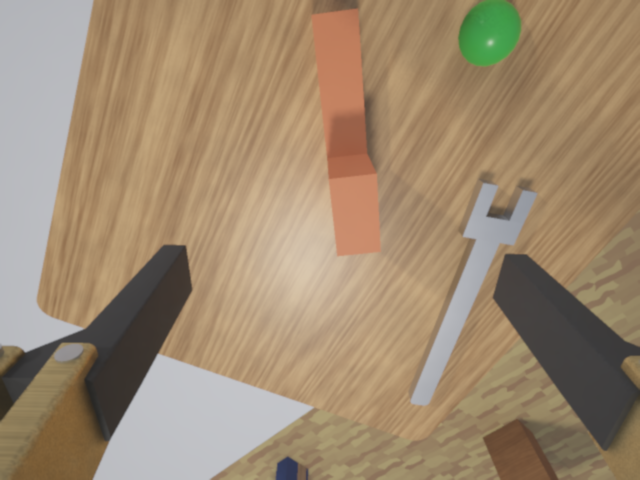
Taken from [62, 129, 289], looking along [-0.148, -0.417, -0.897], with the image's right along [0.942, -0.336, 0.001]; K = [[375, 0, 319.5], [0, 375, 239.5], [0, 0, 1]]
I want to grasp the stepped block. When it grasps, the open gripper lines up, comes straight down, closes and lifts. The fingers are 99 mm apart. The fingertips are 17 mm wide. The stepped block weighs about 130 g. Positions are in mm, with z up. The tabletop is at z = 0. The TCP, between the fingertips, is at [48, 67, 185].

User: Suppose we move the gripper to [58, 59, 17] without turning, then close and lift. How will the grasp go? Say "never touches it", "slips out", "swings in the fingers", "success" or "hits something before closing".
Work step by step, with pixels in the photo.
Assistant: Open fingertips: [278, 154] and [414, 158]
Their height above the table: 17 mm
Way in: clear.
The fingers overlap it by 50 mm from their tips.
Width at the pads: 30 mm
Once gripped, the pads press on it about 5° from head-on.
Weight: about 130 g
Center of mass: [348, 169], 5 mm horizontally from the middle of where it's gripped
The pads can hold that.
Answer: success
